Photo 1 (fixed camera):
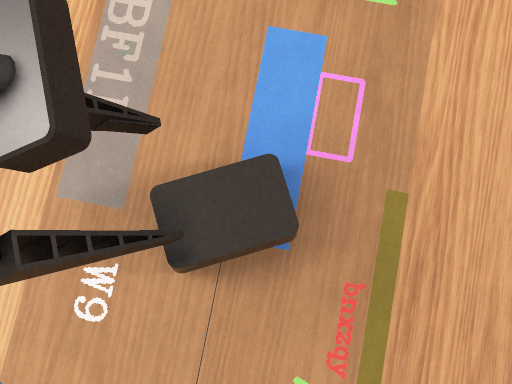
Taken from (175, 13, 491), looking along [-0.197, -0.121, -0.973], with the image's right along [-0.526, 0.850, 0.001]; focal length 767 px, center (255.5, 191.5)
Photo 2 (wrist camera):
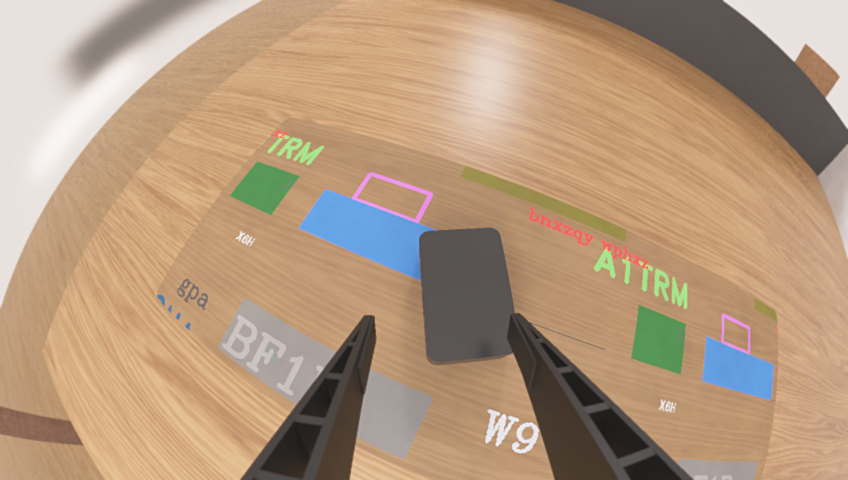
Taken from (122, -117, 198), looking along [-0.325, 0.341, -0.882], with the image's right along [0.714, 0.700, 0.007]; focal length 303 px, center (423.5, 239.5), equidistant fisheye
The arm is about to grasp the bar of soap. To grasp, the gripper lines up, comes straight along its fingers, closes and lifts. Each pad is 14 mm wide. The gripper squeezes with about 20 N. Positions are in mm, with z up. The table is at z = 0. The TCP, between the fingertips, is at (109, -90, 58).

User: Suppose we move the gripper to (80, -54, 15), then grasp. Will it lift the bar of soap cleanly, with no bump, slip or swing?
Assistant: No

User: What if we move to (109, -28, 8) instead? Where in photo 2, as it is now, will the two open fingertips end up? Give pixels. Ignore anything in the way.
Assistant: (454, 278) and (542, 276)

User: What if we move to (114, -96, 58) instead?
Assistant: (374, 343) and (509, 341)
